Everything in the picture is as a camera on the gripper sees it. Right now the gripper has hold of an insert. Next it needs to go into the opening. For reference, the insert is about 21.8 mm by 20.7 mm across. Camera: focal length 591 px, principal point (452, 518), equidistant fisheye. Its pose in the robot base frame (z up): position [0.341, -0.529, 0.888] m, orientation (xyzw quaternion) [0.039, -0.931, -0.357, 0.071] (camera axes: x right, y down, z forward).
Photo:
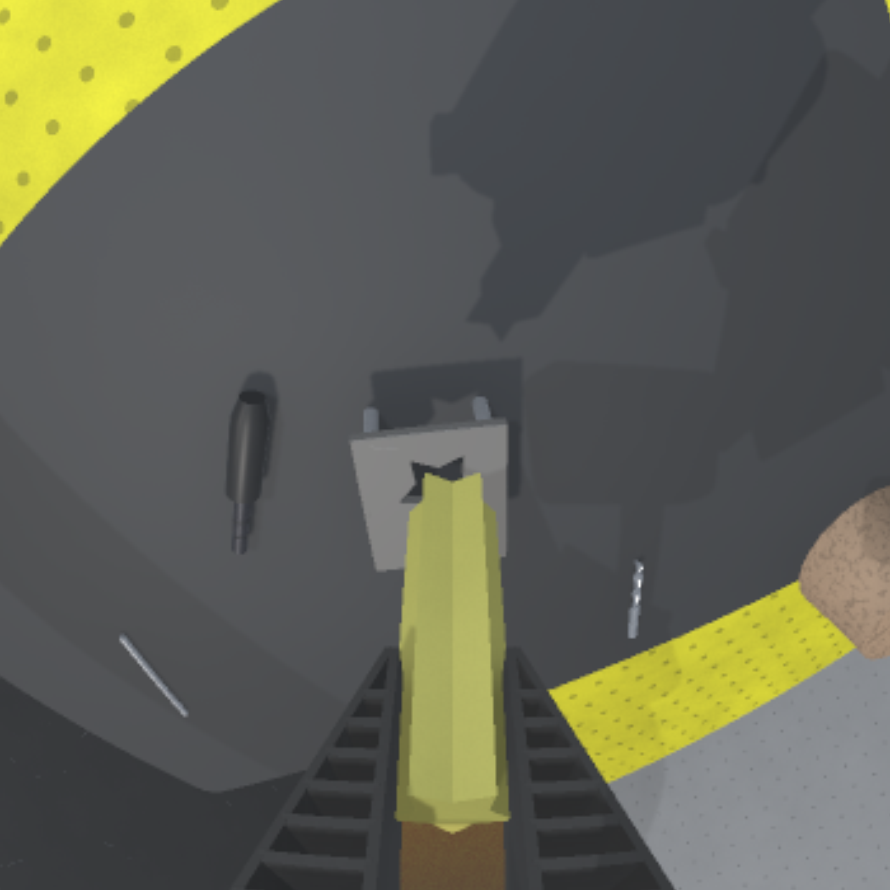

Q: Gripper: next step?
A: Swing the insert's tail end 6 degrees to the right, pivoting on its tip. Roll it 3 degrees anticlockwise, as seen from its tail end. Move the insert 2.9 mm to the left and 22.9 mm away from the viewer. Then push it straight in.

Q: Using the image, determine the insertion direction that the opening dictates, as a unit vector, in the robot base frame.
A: [0.00, 0.00, -1.00]

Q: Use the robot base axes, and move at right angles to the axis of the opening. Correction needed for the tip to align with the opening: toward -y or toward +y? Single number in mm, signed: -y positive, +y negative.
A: -23.0

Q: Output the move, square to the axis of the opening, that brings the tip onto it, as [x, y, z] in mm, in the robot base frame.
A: [-2.3, 23.0, 0.0]

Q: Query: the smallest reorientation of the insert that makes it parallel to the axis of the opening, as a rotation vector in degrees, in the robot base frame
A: [1, -6, 0]

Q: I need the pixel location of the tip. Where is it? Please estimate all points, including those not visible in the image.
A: (452, 501)

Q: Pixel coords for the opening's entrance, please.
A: (439, 487)

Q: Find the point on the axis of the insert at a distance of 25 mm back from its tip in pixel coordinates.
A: (452, 577)

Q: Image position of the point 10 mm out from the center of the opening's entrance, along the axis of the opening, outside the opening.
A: (442, 508)

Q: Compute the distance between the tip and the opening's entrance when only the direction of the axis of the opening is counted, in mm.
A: 34.0 mm

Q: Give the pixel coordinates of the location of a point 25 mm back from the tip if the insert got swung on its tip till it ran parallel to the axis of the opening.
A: (464, 576)

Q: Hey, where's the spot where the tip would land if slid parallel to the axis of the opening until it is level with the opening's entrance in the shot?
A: (440, 426)
